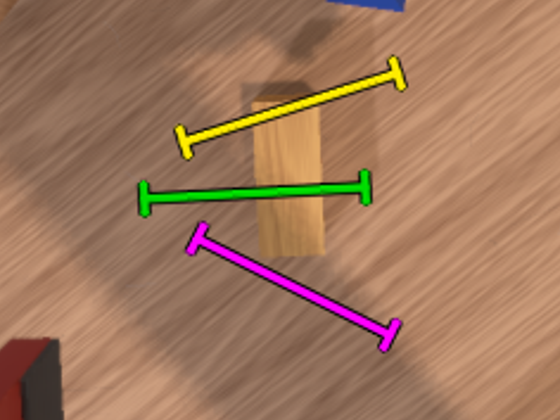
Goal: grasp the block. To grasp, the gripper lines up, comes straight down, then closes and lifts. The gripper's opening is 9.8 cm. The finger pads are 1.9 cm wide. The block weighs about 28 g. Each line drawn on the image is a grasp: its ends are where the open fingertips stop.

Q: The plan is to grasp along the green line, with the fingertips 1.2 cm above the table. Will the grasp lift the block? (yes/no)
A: yes
